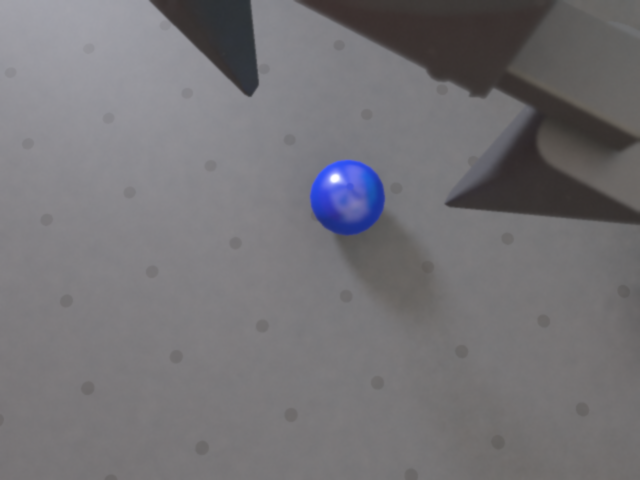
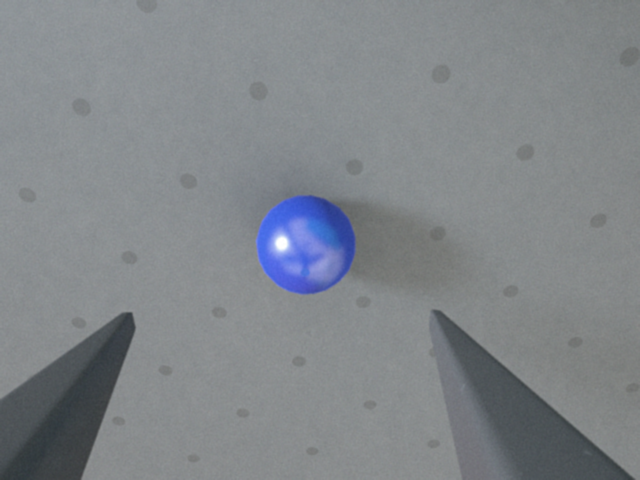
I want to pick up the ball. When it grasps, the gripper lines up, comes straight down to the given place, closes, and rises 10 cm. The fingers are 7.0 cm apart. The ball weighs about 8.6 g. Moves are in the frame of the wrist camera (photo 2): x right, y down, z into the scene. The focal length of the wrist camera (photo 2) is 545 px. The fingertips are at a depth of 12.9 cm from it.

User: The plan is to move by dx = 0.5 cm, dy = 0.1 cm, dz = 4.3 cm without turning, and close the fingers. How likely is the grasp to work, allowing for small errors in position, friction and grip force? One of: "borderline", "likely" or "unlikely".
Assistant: unlikely

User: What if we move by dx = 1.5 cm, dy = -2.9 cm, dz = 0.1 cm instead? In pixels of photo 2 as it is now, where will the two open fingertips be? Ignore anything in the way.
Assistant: (198, 198) and (491, 196)

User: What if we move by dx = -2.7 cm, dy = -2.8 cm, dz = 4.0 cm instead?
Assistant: (92, 210) and (316, 208)

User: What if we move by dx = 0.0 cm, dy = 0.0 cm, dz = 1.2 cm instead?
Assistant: (149, 313) and (420, 311)

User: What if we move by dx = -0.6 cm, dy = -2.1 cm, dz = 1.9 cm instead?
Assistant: (135, 231) and (392, 229)

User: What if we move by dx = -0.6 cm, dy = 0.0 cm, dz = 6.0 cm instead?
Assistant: (177, 294) and (378, 293)

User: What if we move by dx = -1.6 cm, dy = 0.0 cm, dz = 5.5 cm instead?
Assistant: (143, 296) and (349, 294)
